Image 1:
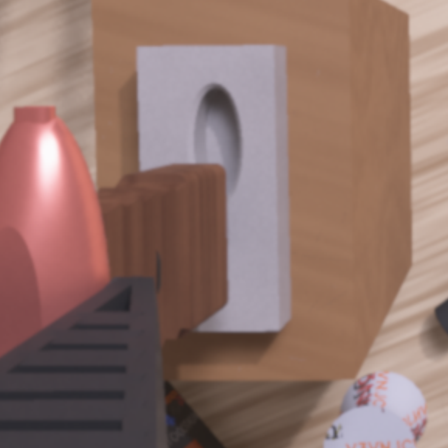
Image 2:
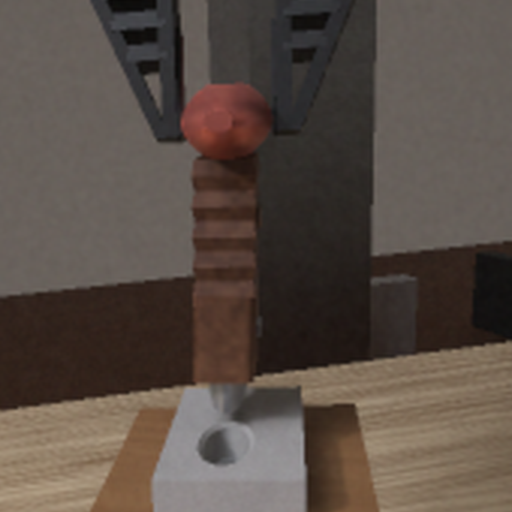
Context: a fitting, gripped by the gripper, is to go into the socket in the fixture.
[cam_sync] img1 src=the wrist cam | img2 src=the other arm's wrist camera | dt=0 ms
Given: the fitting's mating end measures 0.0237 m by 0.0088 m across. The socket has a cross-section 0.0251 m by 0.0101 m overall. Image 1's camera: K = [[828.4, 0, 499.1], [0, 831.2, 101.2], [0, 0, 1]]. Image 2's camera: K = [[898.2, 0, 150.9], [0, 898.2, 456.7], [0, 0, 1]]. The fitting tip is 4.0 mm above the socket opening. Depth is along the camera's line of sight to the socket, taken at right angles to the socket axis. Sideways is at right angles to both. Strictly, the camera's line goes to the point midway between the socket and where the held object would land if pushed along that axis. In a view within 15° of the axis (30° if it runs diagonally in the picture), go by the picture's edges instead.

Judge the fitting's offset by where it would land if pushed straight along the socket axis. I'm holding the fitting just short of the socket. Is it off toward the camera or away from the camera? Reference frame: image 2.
It's off away from the camera.
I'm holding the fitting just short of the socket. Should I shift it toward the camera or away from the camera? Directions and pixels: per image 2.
I should shift it toward the camera.
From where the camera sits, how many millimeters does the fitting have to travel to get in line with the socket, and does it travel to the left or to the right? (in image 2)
0.8 mm, to the left
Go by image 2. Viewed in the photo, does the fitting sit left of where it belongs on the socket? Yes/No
No
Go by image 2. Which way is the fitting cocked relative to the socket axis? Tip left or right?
left
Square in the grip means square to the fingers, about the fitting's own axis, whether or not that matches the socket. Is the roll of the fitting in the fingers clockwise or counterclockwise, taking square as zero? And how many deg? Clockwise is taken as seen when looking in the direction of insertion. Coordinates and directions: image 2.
0.0 deg
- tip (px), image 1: (212, 229)
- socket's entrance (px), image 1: (214, 144)
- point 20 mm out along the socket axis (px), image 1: (178, 154)
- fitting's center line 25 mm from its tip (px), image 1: (159, 253)
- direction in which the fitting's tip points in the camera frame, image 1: [0.05, -0.03, 1.00]
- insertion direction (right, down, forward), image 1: [0.01, -0.04, 1.00]
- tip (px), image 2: (228, 400)
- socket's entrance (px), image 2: (226, 442)
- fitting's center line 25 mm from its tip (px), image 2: (227, 293)
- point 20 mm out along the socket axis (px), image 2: (222, 352)
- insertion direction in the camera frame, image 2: [0.07, 0.93, 0.35]
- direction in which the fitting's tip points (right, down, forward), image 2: [0.03, 0.93, 0.37]
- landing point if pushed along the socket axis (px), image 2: (228, 416)
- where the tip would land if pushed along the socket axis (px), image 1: (219, 225)
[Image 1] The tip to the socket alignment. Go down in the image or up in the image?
up
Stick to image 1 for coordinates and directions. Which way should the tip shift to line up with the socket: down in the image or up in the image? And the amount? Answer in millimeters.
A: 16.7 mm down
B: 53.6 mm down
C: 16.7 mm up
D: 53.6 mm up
C
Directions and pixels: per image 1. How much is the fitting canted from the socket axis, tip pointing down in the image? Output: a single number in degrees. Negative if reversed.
1.3
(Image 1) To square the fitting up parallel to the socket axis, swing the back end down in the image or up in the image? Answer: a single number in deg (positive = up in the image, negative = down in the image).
-1.3
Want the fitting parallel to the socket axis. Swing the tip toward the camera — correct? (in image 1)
no
